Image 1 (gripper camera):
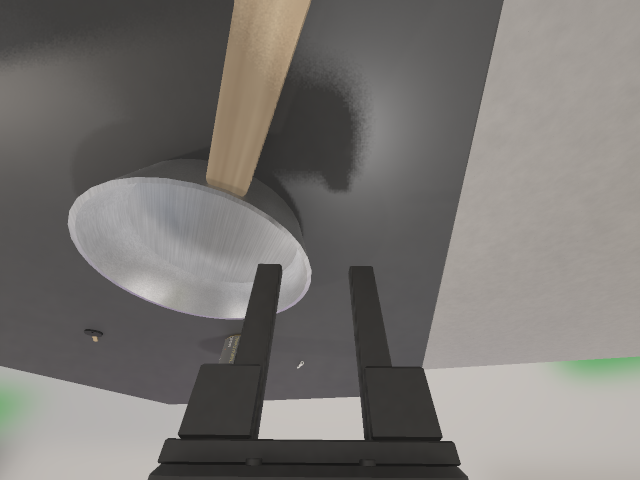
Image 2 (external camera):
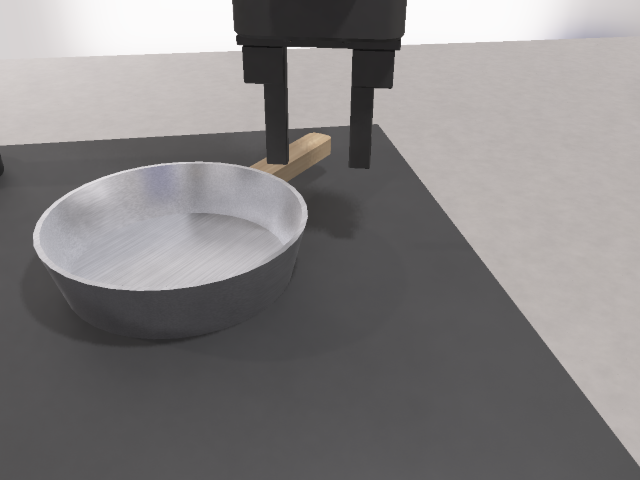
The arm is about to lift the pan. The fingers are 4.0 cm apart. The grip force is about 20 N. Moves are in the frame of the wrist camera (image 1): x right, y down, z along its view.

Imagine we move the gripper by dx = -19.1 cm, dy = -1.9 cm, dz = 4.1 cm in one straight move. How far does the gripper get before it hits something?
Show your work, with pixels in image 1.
Path of the gripper's tip: (315, 269) to (72, 238)
Height above the table: 6.3 cm to 2.3 cm
After 13.2 cm, a finger hits the pan at (88, 242).
Answer: About 13.2 cm
